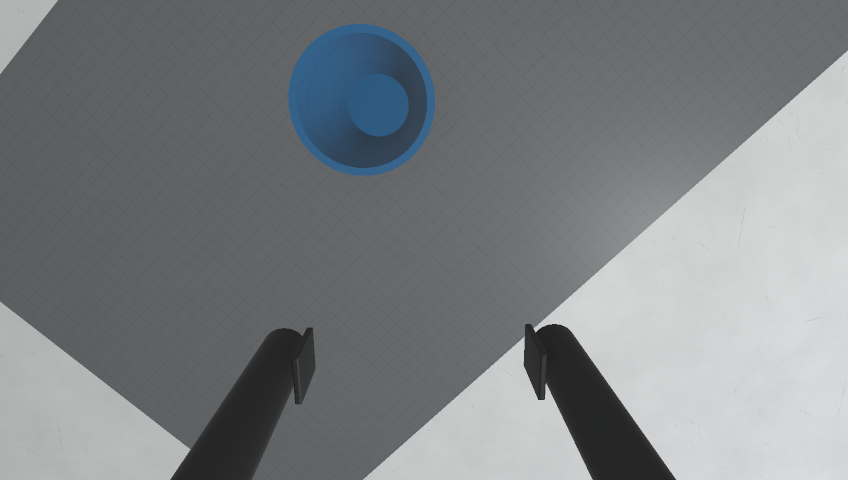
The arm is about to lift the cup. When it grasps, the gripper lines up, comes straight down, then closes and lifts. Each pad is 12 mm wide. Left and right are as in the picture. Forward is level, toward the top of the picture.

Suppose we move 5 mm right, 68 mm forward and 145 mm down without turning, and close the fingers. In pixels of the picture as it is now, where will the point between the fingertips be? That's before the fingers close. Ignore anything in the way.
(426, 100)

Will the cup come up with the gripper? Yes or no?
Yes

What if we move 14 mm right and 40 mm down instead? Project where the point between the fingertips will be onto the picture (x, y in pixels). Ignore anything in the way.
(458, 295)

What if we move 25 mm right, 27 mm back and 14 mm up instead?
(515, 466)

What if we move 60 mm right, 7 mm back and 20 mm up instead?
(673, 409)

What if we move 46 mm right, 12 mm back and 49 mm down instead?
(543, 317)
